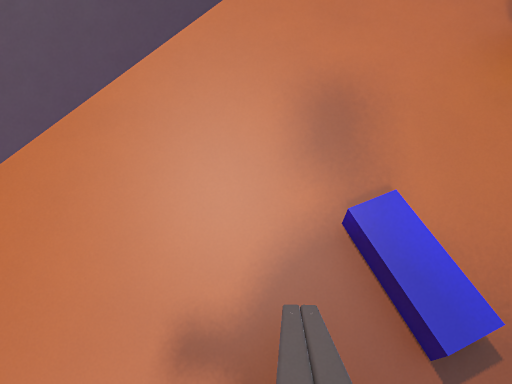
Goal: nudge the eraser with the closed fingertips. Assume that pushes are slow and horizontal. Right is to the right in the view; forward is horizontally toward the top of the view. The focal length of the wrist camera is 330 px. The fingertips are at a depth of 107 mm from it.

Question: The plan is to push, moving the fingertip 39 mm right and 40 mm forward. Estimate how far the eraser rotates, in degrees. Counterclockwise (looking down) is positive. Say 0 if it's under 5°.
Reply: -33
